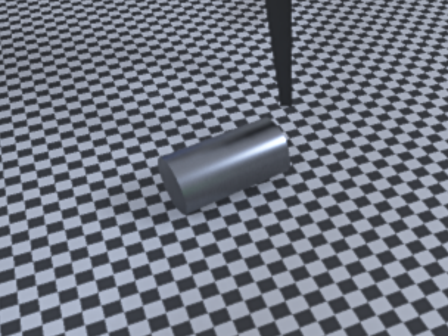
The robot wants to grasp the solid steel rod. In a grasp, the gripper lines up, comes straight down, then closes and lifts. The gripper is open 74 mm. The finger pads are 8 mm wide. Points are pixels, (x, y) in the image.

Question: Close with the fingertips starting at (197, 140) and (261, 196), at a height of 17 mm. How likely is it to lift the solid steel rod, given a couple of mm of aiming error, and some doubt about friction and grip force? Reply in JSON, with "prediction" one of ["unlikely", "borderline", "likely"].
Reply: {"prediction": "likely"}
